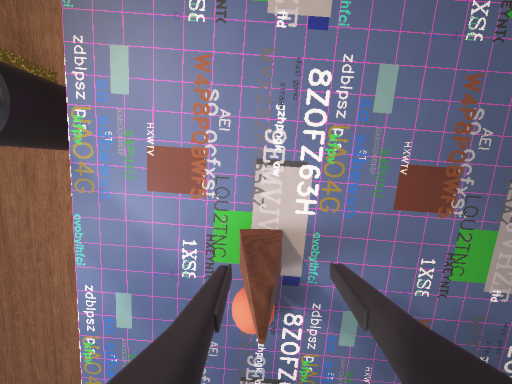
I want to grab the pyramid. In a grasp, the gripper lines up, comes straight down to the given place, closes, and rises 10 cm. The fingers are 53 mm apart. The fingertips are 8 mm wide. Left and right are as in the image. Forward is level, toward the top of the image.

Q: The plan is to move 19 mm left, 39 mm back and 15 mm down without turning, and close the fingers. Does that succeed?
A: Yes

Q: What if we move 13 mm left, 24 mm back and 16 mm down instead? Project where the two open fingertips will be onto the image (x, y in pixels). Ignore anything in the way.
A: [216, 292] and [298, 291]

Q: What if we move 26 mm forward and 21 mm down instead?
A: [235, 215] and [320, 213]

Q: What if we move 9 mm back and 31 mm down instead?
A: [238, 260] and [313, 258]

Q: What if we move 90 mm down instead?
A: [244, 223] and [298, 222]
